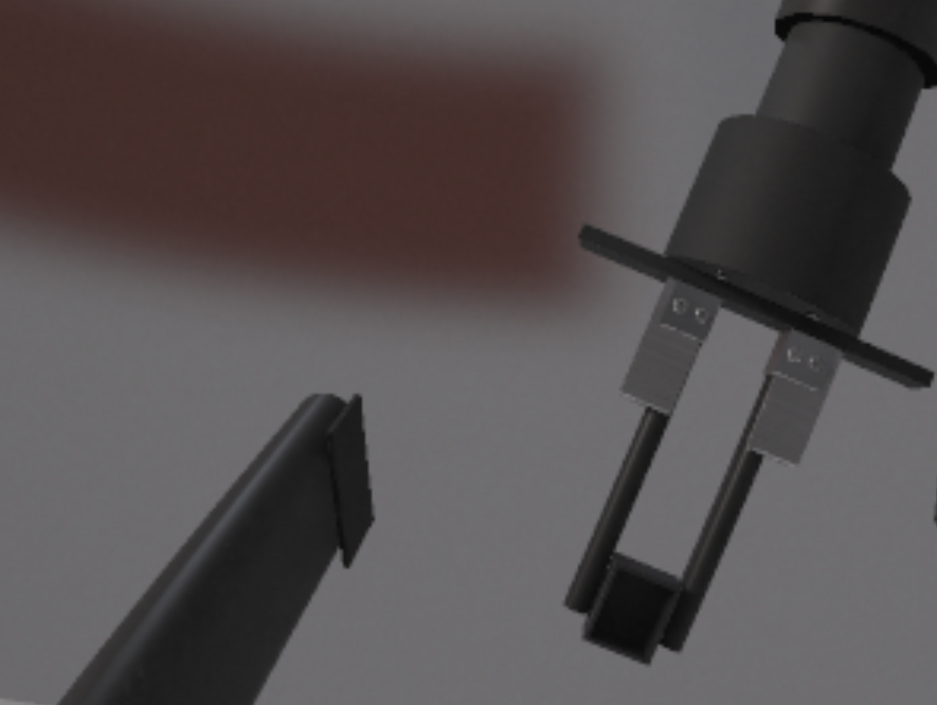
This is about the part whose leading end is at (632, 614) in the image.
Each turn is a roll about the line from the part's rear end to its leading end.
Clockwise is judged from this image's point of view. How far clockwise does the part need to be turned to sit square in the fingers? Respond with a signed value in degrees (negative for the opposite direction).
0
